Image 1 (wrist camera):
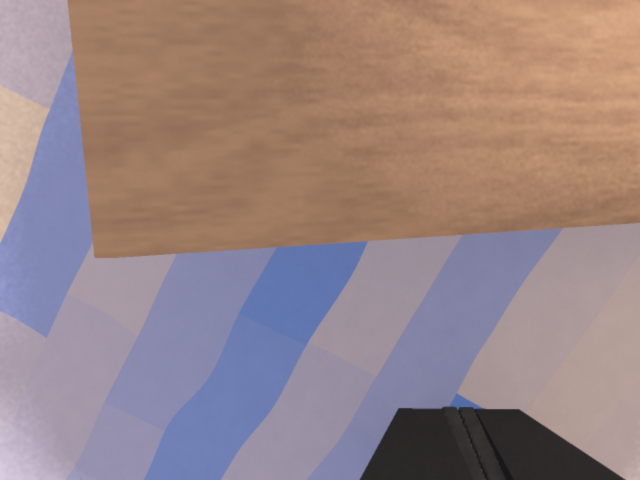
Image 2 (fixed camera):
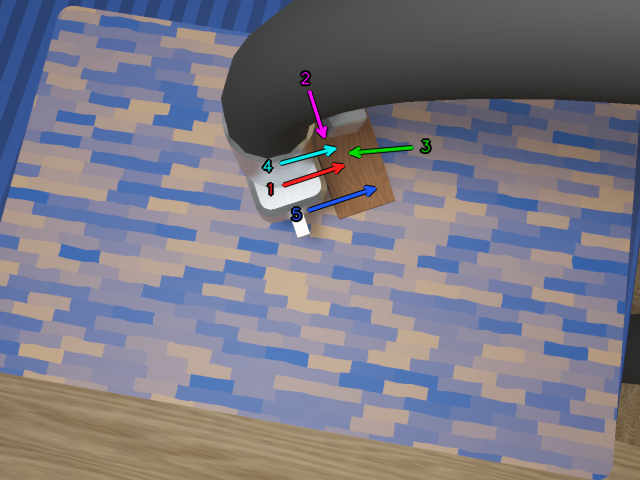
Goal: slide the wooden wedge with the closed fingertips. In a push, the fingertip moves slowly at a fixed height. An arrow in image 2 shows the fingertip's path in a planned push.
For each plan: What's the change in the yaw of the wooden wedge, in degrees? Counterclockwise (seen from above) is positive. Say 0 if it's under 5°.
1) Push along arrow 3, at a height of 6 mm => 0
